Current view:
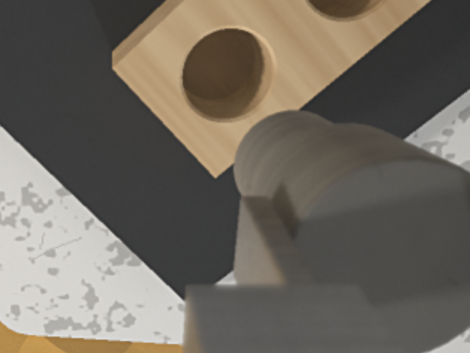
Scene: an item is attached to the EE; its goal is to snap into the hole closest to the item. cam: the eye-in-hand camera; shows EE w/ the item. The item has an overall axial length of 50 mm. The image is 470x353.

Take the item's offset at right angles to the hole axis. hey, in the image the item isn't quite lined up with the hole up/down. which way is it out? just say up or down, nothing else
down

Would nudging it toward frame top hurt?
No

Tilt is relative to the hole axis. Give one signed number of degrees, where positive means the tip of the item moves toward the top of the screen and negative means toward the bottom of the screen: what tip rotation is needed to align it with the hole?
6

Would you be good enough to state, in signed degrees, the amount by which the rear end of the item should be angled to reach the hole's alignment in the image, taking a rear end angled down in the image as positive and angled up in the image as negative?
+6°

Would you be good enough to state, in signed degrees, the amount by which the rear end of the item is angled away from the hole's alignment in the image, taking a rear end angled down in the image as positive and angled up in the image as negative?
-6°

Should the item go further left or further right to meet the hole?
left

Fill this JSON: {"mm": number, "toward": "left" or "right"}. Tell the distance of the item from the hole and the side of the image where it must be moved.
{"mm": 5.3, "toward": "left"}
